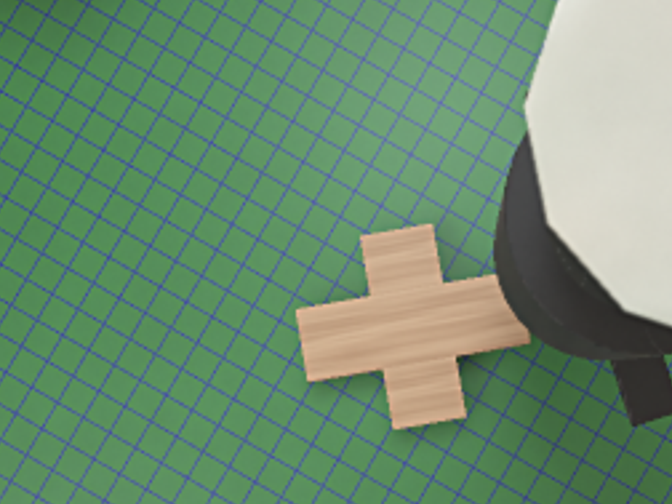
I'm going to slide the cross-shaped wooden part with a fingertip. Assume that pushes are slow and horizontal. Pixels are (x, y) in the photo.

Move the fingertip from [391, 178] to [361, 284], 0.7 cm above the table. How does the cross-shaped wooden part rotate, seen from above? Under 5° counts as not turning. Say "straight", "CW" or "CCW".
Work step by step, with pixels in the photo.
In the photo, it goes mostly down.
The center of mass is at [413, 327].
The push's line passes left of the center of mass.
Pushing down, left of the center of mass, turns it counterclockwise.
Answer: CCW
